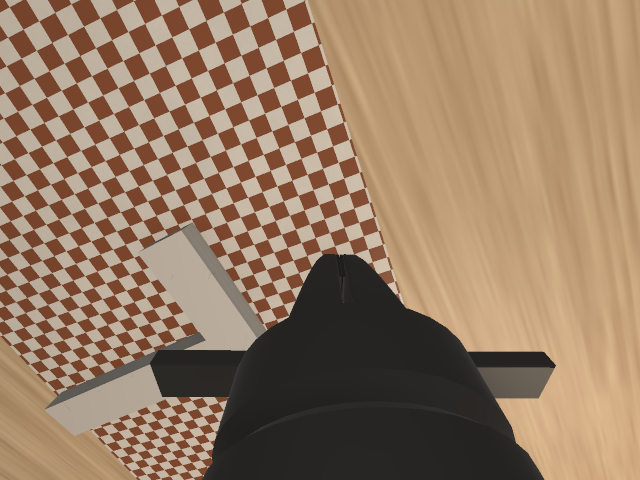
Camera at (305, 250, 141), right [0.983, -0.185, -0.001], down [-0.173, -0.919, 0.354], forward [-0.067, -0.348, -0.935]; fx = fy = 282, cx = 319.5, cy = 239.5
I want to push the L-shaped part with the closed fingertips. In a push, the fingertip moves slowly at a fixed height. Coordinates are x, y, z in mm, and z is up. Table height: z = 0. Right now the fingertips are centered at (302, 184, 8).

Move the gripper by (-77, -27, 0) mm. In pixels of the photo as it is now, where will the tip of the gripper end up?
(215, 329)

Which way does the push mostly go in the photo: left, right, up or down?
left

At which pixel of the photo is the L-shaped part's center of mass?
(168, 352)

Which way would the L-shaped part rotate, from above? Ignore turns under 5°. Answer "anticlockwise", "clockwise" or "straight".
straight

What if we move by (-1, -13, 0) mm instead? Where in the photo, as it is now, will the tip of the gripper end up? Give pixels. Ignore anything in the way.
(340, 287)
